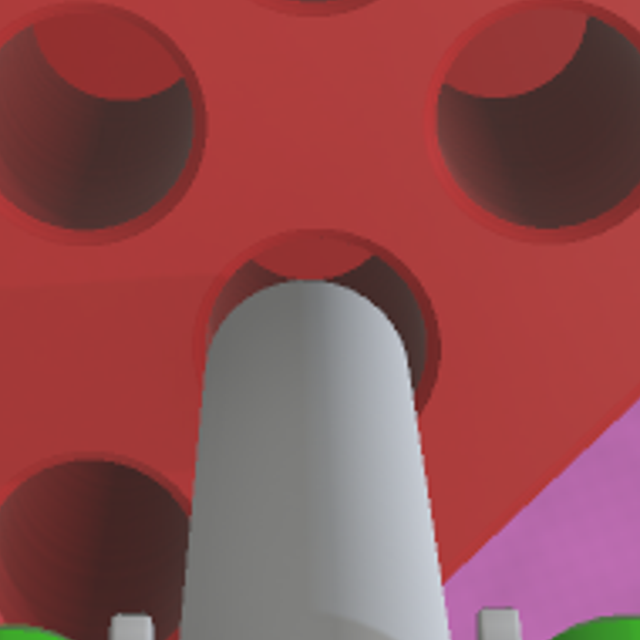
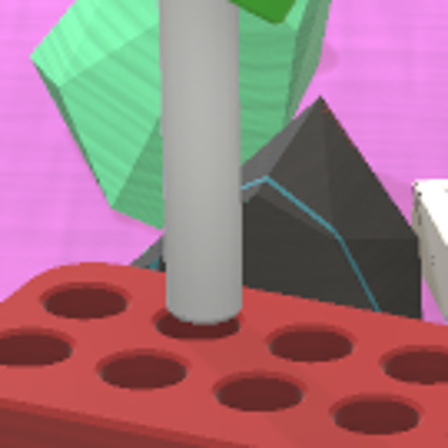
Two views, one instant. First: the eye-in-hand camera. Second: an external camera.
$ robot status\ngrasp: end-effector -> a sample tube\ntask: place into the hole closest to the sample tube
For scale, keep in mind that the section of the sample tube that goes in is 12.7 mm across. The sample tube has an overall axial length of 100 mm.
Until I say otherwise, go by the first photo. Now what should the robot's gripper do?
Move the sample tube 1 mm right and 1 mm towards the camera. Then push it straight in.
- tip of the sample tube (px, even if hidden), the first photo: (306, 374)
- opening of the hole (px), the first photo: (316, 349)
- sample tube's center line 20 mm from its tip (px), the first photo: (309, 476)
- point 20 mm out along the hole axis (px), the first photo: (320, 445)
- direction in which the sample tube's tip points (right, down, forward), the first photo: [0.06, -0.17, 0.98]
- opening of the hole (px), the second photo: (198, 321)
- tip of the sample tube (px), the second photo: (204, 309)
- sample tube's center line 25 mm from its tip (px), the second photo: (201, 173)
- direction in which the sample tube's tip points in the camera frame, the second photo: [-0.09, 0.88, 0.46]
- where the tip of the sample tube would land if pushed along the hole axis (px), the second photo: (205, 321)
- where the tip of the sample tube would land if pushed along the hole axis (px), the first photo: (306, 364)
